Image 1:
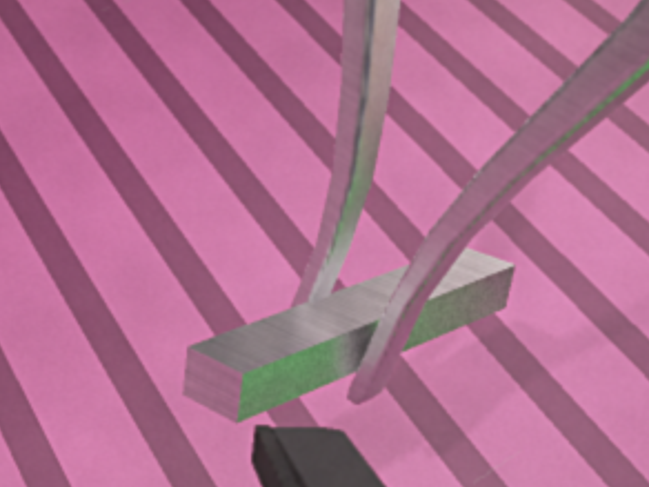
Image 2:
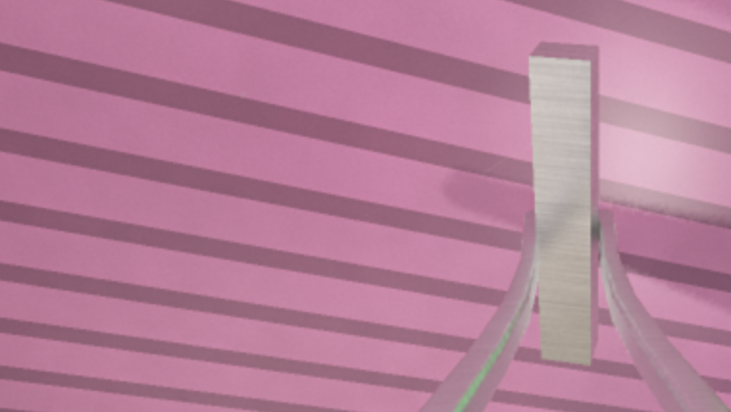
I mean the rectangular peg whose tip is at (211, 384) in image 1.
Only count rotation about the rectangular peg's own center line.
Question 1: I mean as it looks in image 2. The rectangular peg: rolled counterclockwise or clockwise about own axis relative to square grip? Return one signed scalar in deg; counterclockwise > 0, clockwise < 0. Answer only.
-14
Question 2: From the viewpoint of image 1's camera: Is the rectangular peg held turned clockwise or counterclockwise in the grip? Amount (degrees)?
14° counterclockwise
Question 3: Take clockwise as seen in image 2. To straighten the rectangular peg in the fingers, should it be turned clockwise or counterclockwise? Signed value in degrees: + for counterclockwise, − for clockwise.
14
